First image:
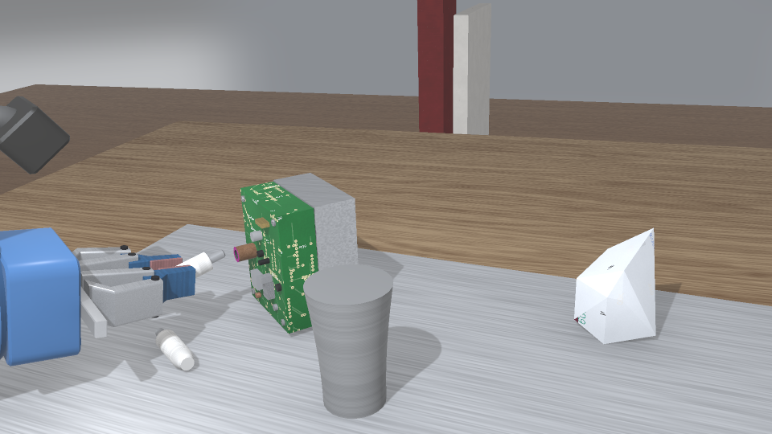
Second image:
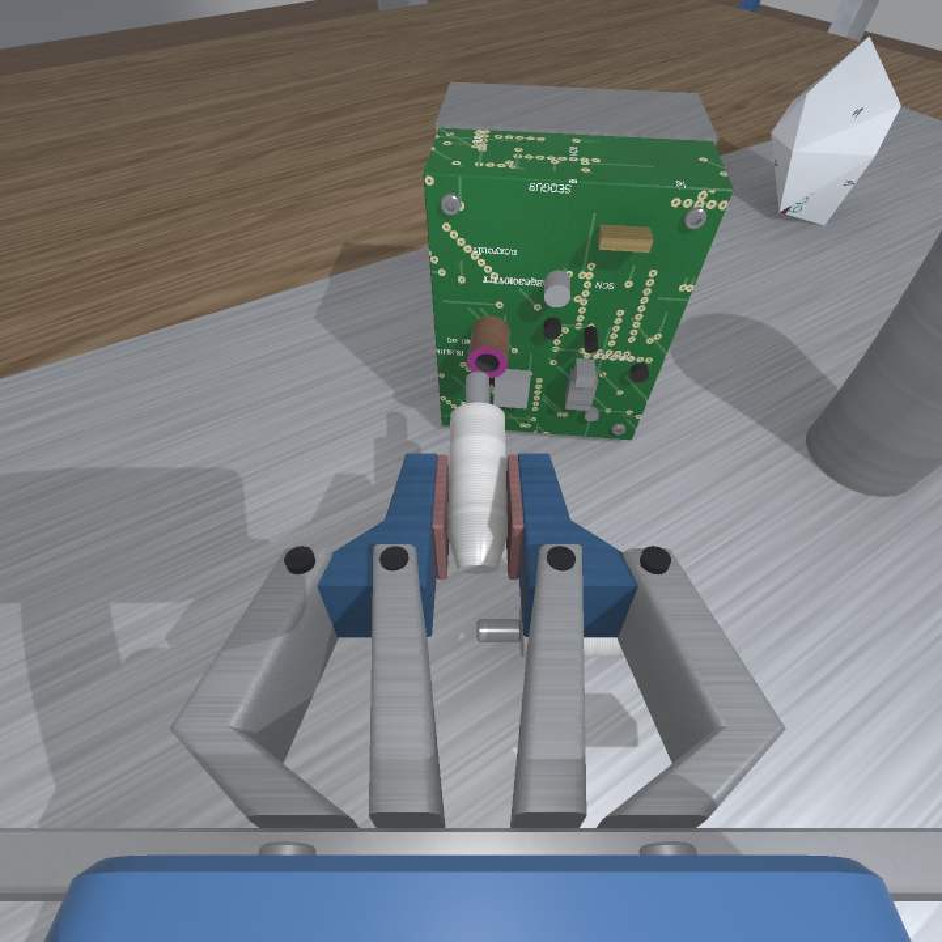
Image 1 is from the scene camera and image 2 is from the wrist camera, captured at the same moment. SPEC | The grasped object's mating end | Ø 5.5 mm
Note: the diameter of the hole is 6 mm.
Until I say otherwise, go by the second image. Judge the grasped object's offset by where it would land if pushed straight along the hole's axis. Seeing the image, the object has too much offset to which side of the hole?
The left
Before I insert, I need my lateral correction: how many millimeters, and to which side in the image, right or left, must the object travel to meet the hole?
1.9 mm, right
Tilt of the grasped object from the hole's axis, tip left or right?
left
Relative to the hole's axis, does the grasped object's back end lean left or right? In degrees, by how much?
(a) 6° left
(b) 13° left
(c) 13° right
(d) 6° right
d
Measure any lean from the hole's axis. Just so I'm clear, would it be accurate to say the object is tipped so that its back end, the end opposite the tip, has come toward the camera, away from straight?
No
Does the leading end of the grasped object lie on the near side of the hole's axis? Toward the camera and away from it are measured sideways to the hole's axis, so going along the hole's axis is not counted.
yes
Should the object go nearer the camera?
No
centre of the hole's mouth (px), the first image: (236, 254)
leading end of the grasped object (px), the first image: (223, 252)
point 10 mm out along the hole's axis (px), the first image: (220, 258)
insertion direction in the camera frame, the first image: [0.86, -0.21, 0.47]
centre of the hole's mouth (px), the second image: (487, 363)
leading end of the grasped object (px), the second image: (477, 375)
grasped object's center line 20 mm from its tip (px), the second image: (477, 452)
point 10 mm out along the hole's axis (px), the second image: (483, 392)
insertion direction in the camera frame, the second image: [0.09, -0.81, 0.58]
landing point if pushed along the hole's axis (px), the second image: (480, 355)
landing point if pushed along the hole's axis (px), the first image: (234, 250)
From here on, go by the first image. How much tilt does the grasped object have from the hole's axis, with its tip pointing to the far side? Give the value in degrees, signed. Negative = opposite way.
0
